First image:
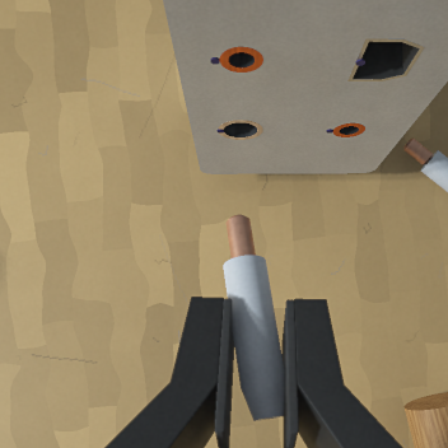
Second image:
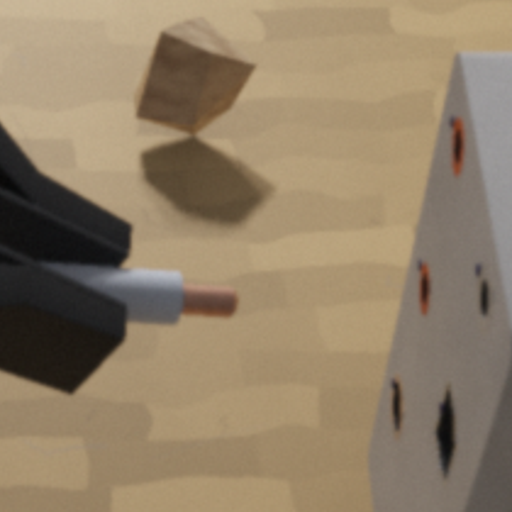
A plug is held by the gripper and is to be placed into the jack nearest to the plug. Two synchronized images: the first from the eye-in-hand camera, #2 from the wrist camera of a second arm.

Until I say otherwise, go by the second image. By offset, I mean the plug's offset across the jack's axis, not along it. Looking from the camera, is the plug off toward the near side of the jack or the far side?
Far side
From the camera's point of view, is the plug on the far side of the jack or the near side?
The far side
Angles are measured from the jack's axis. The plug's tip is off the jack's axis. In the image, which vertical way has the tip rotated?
Down
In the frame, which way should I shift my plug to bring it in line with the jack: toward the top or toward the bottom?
top
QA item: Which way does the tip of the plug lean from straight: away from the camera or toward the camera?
The tip leans 14° away from the camera.
